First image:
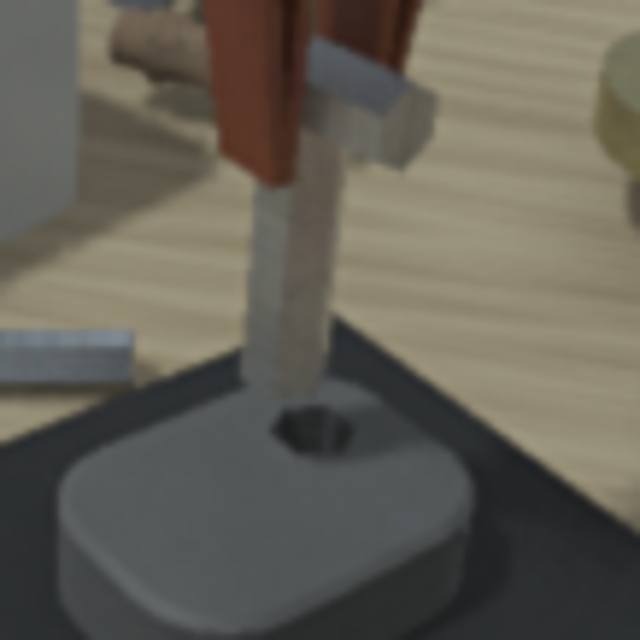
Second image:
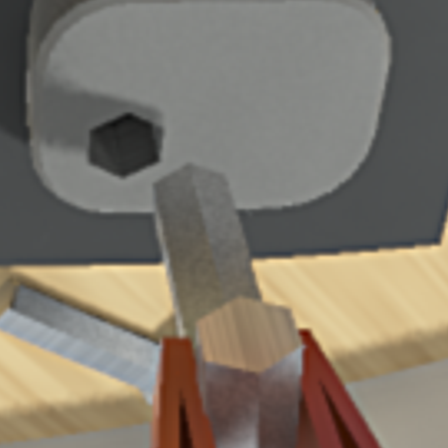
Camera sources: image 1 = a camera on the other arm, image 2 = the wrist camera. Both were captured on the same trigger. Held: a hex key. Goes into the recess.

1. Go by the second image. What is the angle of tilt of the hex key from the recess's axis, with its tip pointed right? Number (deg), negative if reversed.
0

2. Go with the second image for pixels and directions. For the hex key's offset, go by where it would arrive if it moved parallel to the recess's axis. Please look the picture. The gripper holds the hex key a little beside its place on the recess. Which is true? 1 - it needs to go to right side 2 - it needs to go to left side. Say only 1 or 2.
2

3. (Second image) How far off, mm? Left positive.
-6.1 mm

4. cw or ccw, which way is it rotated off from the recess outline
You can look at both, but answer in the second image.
ccw
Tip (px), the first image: (282, 378)
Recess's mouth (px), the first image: (313, 430)
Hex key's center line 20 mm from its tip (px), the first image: (297, 219)
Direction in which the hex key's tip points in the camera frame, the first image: [-0.08, 0.83, 0.55]
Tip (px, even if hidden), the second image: (188, 192)
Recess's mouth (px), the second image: (125, 146)
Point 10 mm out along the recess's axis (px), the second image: (135, 196)
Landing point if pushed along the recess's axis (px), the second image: (175, 140)
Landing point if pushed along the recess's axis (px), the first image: (275, 452)
